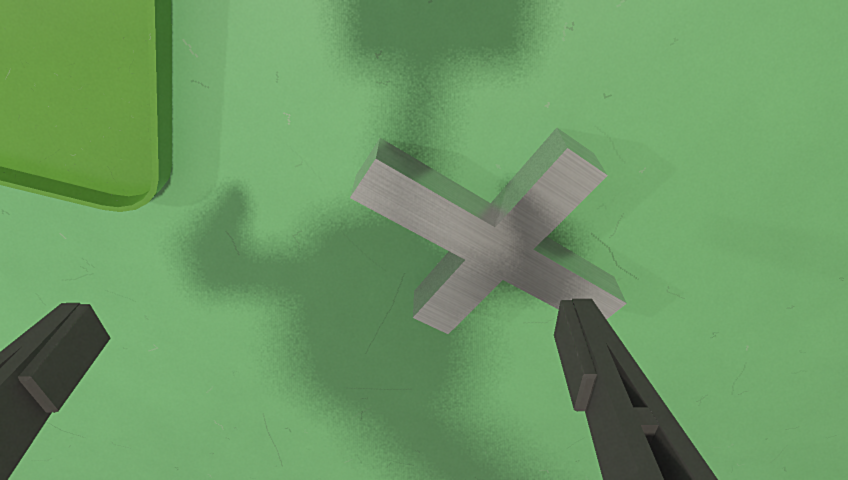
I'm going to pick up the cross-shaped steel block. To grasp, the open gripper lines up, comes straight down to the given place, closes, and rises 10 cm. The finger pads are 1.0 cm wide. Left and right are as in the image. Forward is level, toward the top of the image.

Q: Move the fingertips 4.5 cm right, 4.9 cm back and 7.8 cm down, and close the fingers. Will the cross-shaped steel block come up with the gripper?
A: Yes.

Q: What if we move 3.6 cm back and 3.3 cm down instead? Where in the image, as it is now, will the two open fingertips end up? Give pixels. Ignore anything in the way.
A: (213, 323) and (512, 321)
